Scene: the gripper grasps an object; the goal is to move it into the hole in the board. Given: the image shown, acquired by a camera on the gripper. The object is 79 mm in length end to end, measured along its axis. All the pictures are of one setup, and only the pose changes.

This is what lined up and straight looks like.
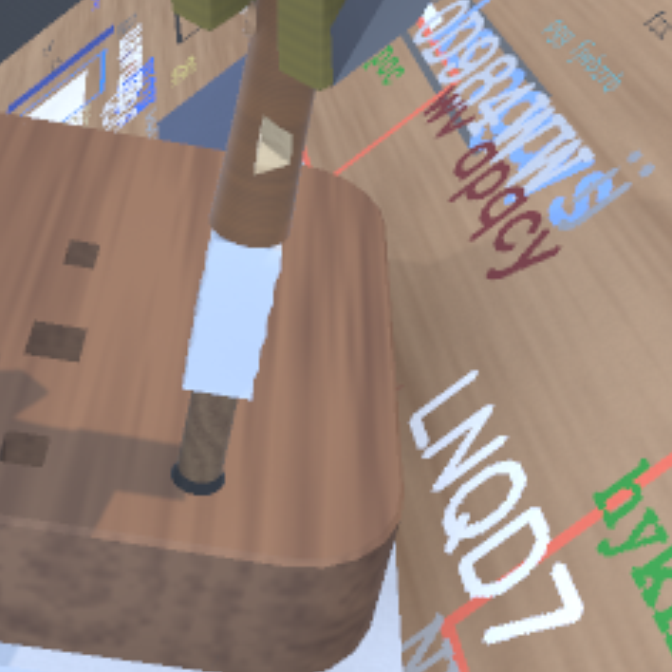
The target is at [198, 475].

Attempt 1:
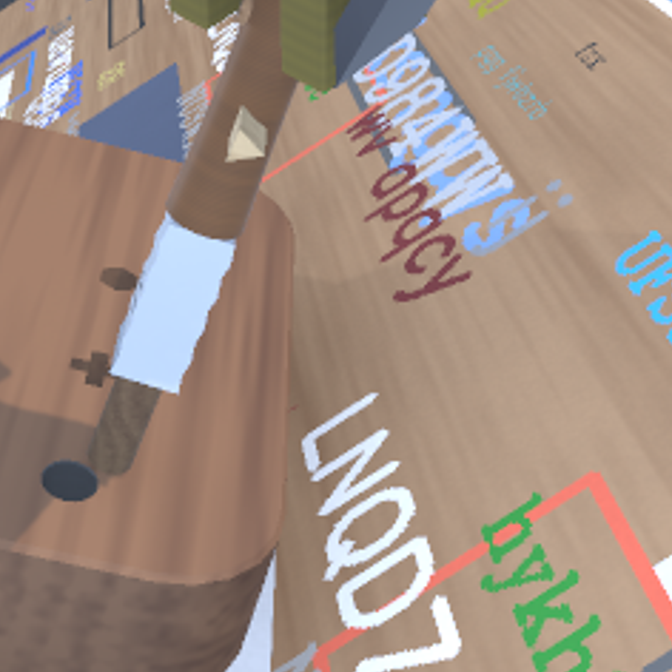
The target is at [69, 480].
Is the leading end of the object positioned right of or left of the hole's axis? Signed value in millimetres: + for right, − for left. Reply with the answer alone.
3.1

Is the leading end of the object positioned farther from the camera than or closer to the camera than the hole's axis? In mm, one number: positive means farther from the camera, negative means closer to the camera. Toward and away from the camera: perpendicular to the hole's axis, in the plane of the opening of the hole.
3.9

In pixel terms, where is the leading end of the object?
[109, 458]

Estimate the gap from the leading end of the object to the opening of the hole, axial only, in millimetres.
0.3

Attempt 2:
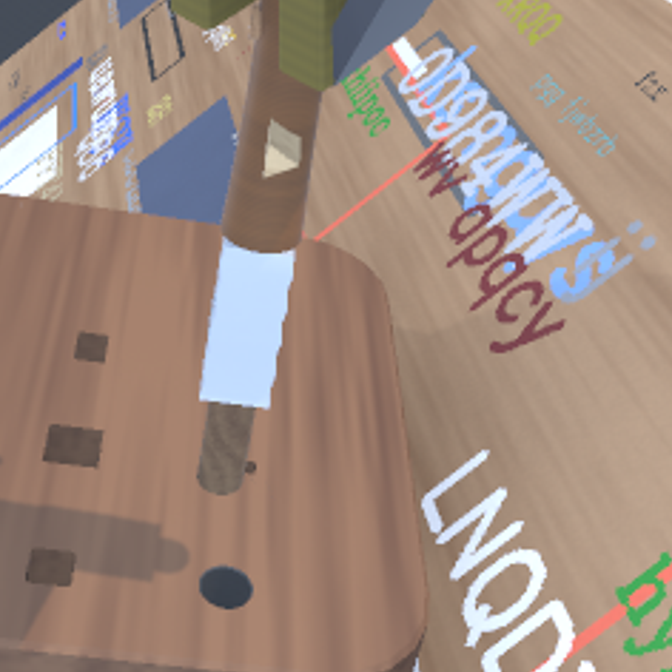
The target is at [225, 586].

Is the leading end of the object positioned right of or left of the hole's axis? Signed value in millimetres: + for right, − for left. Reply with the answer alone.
-2.9

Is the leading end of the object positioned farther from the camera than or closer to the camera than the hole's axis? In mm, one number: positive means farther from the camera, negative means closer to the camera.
2.8

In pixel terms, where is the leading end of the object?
[219, 479]

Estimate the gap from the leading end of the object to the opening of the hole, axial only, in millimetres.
10.7

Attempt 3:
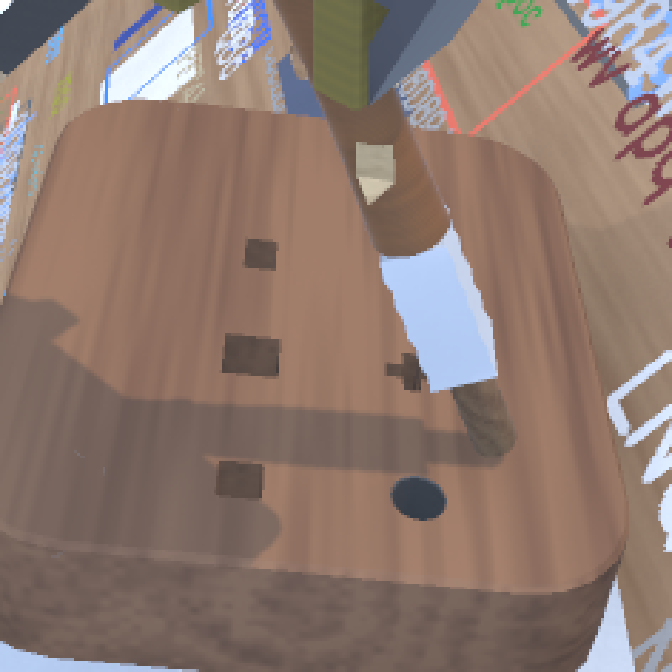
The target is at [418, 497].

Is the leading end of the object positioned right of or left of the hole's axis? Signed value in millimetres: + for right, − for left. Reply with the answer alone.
6.1

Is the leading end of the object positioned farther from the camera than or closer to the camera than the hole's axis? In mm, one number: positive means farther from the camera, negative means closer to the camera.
8.8

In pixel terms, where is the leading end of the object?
[495, 440]

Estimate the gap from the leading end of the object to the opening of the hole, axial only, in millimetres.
1.6

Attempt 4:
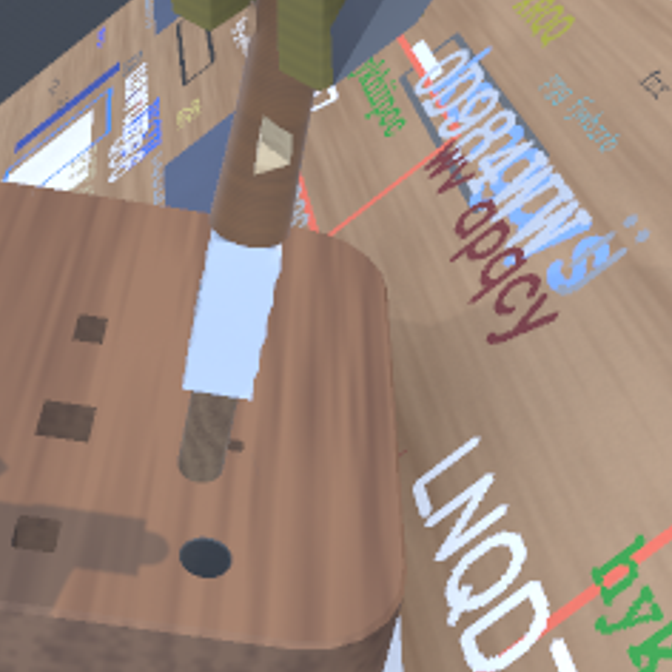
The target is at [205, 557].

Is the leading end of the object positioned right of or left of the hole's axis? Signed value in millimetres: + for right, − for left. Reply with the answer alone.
-2.3

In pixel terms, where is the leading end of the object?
[199, 467]

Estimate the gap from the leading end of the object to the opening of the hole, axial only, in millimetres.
11.4
